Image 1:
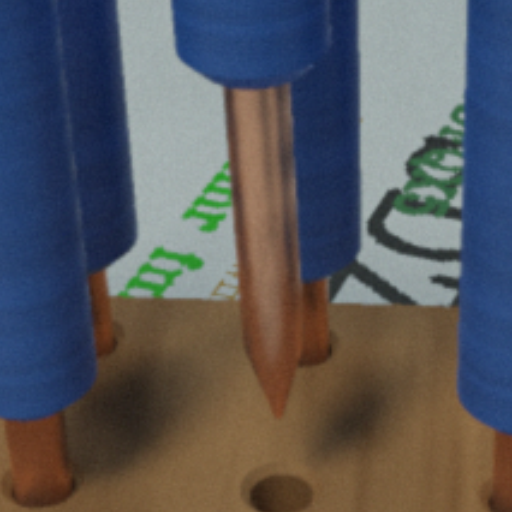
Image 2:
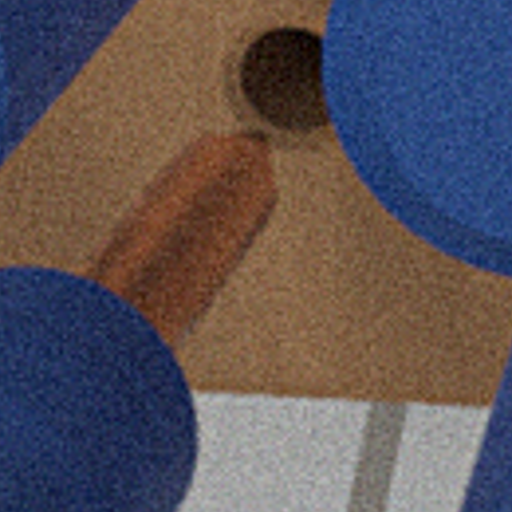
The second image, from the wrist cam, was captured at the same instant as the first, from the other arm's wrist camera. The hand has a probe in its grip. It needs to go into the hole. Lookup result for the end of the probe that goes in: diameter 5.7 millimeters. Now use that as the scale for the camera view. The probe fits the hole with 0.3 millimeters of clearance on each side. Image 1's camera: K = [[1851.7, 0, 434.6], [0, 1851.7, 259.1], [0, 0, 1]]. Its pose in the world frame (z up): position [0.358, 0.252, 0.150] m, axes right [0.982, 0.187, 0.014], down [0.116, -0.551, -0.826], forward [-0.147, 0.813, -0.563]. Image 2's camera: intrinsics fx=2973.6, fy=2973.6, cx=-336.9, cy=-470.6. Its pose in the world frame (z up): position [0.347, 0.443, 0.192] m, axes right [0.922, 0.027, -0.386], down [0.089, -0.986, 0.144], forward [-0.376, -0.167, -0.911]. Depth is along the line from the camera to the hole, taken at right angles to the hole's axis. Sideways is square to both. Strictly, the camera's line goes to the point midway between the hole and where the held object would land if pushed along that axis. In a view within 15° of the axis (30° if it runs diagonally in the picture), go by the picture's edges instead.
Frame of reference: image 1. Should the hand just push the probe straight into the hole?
Yes. It's lined up and straight, so guide it straight in.
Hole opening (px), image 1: (281, 488)
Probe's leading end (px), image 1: (278, 415)
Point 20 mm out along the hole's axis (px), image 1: (273, 323)
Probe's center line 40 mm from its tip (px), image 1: (252, 33)
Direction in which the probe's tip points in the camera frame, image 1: [0.01, 0.84, 0.54]
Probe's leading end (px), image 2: (260, 138)
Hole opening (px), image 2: (291, 84)
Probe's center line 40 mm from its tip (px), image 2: (39, 425)
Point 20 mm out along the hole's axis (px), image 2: (215, 208)
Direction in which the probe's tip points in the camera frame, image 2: [0.41, -0.11, 0.90]
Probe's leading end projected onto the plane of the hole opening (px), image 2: (292, 85)
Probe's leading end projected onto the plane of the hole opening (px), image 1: (281, 488)

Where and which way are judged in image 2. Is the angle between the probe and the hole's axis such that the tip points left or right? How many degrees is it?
Right, 2 deg

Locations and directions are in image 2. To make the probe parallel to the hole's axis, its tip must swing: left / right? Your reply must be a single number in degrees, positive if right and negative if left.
-2
